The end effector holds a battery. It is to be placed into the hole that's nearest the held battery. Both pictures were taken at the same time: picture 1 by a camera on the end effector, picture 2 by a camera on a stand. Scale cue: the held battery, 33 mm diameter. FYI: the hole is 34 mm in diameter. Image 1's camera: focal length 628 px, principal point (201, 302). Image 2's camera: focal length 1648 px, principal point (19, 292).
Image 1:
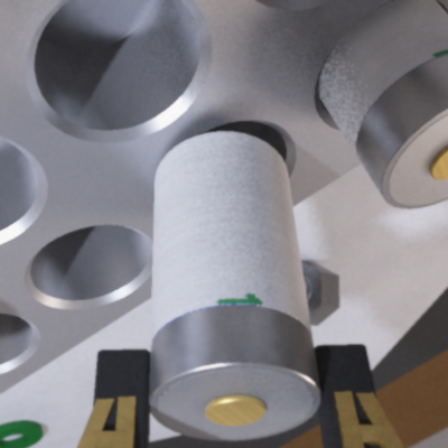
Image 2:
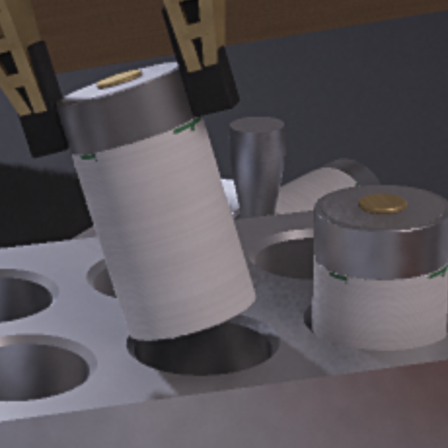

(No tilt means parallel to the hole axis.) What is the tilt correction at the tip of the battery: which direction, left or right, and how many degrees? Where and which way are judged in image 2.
Left, 15°
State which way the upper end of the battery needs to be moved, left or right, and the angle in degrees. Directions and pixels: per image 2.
Right, 15 degrees
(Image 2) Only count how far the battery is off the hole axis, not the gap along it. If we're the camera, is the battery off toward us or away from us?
away from us
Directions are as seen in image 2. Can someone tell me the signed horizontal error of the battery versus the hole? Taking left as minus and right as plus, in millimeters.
-2.4 mm
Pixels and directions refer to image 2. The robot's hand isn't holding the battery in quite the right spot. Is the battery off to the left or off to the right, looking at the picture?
It's off to the left.
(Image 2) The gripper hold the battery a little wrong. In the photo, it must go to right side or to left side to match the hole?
Right side
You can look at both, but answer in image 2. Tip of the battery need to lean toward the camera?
No
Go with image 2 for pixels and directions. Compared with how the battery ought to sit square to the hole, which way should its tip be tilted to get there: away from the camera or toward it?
Away from the camera
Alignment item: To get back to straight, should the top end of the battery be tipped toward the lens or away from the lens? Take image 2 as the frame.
The top end should be tipped 9° toward the lens.
